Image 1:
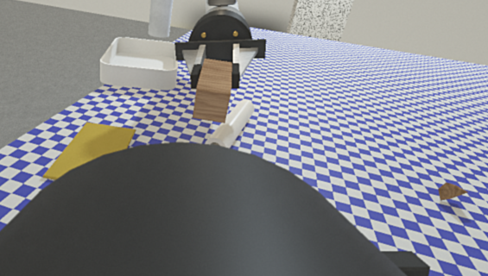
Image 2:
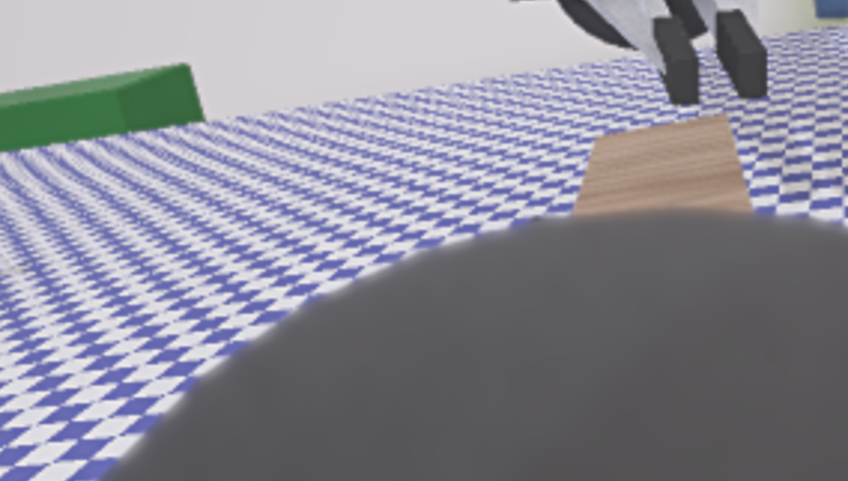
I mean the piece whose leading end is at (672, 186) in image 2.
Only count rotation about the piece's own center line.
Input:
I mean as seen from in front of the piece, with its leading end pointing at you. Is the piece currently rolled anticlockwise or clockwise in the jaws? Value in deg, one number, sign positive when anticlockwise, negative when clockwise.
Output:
-10

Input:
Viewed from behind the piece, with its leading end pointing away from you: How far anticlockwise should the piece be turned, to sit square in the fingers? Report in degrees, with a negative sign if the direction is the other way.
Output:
-10
